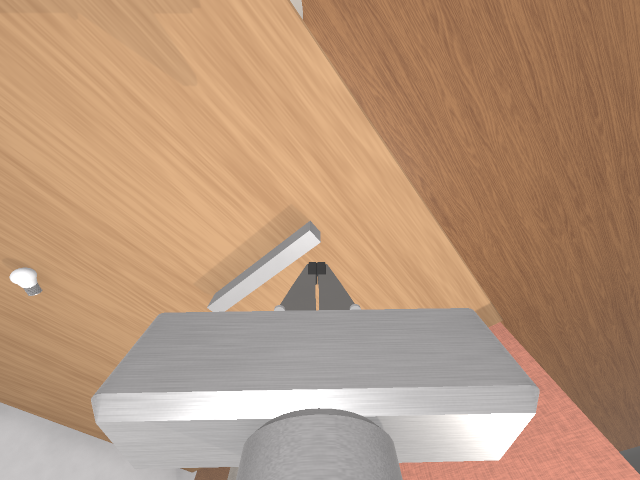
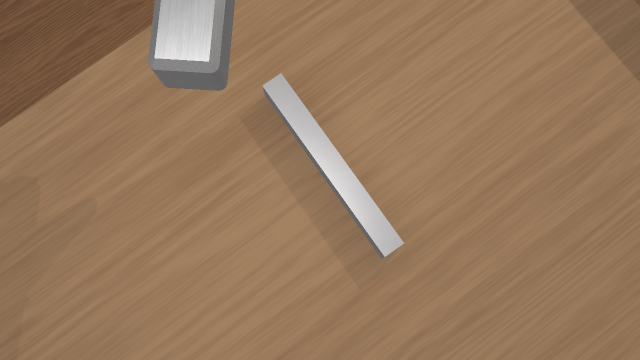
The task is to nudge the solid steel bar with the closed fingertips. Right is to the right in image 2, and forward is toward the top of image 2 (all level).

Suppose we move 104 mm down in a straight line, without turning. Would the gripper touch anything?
No
